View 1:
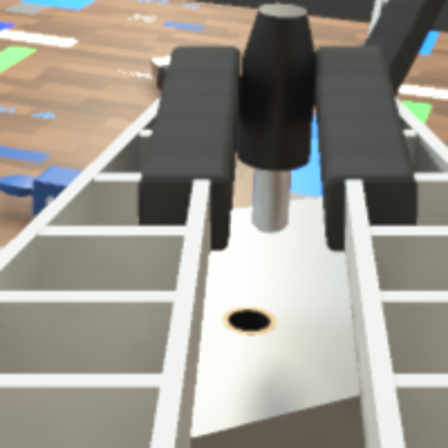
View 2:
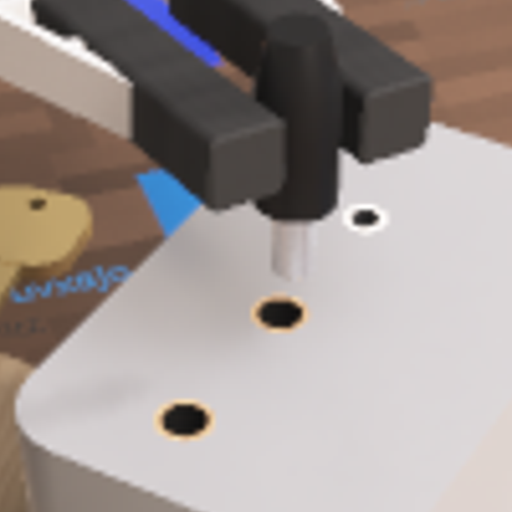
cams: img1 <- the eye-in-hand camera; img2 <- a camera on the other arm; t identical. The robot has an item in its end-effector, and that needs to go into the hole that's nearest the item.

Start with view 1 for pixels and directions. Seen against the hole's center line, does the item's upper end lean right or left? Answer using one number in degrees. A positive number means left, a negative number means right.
0.0
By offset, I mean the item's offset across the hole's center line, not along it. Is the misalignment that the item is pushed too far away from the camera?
Yes
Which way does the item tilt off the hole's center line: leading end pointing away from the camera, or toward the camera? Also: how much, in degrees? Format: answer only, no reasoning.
0.0 degrees
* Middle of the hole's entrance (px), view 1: (249, 320)
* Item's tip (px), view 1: (269, 228)
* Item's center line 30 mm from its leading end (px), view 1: (281, 29)
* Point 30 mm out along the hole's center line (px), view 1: (261, 120)
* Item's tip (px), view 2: (293, 272)
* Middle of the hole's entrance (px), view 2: (279, 313)
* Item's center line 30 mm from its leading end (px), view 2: (298, 53)
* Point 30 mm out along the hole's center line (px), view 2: (283, 112)
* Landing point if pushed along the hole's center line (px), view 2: (291, 343)
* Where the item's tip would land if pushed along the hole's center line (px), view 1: (264, 300)
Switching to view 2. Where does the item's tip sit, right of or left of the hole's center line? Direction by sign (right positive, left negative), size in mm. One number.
1.7
